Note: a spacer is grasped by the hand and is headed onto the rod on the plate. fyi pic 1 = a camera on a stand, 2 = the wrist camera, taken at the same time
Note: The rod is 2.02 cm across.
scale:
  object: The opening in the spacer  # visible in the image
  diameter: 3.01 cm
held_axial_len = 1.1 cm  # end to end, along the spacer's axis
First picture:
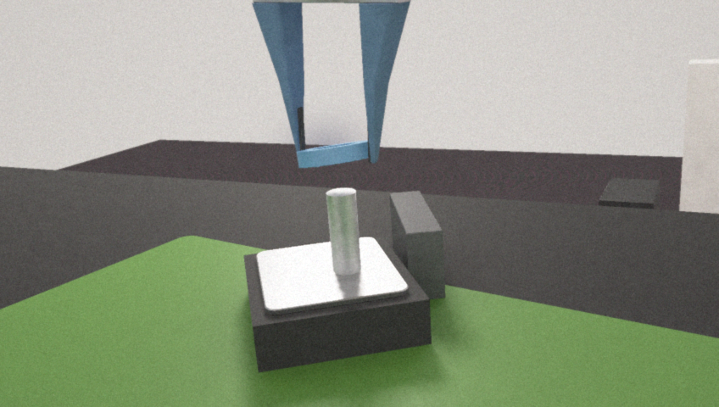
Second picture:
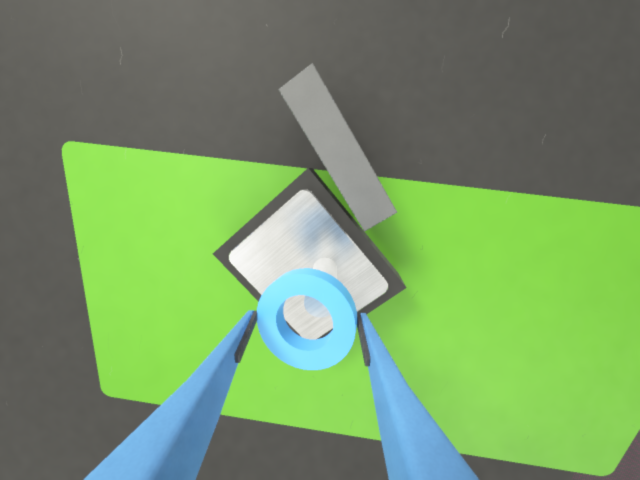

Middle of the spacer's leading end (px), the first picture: [336, 161]
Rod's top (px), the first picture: [340, 192]
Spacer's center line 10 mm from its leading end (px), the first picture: [334, 146]
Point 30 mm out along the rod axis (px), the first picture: [337, 148]
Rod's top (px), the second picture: [319, 303]
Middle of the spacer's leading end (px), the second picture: [309, 314]
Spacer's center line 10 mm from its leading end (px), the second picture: [304, 322]
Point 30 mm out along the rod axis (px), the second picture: [315, 333]
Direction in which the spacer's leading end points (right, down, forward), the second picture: [0.23, -0.17, 0.96]
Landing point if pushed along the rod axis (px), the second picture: [313, 296]
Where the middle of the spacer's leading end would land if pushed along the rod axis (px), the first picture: [339, 189]

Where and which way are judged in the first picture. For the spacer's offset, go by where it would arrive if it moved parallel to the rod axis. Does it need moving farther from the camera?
No.

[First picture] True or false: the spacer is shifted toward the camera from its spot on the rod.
False

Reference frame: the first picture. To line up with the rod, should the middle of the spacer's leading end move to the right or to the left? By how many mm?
Right, 1.0 mm

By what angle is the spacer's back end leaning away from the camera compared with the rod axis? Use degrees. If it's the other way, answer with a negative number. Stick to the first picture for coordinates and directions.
9

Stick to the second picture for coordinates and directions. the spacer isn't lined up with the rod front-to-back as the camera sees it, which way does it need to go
back, away from the camera

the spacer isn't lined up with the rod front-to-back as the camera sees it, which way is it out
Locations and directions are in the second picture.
forward, toward the camera
